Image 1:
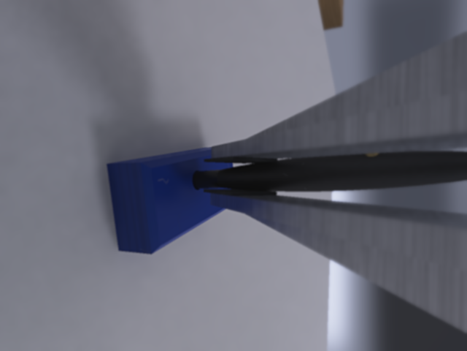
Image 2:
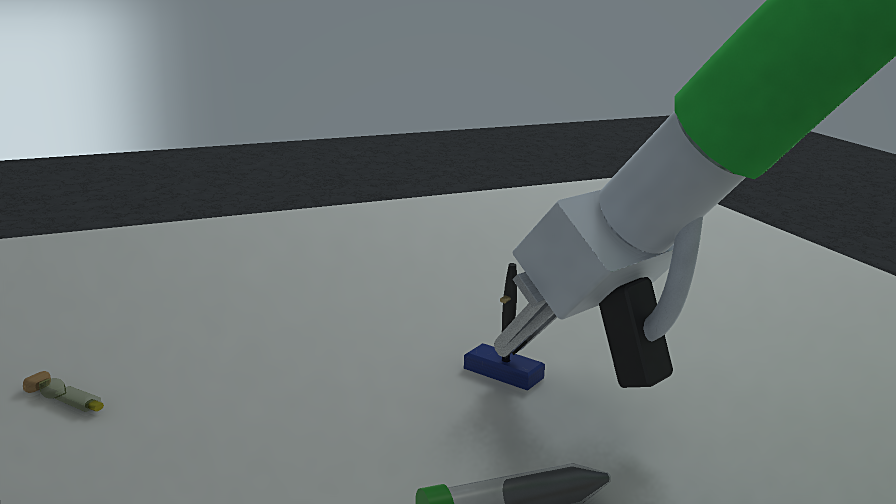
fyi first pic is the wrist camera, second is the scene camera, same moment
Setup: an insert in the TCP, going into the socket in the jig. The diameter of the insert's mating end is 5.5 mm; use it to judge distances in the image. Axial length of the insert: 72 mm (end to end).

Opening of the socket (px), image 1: (197, 180)
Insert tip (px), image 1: (198, 179)
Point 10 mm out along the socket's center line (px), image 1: (227, 179)
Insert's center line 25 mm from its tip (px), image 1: (276, 175)
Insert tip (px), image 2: (505, 359)
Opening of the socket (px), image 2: (506, 360)
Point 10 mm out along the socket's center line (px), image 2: (506, 347)
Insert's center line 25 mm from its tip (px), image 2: (508, 327)
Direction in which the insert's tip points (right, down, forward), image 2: [-0.04, 0.92, 0.39]
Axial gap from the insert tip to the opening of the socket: 0 mm
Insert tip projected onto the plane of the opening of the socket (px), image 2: (505, 360)
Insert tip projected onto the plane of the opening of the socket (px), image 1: (197, 179)
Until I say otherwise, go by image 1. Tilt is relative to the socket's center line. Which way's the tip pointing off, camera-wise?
Away from the camera.
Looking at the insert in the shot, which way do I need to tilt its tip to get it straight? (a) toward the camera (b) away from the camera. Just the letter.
a
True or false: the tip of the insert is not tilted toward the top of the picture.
True
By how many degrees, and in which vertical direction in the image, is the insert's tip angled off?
2° down
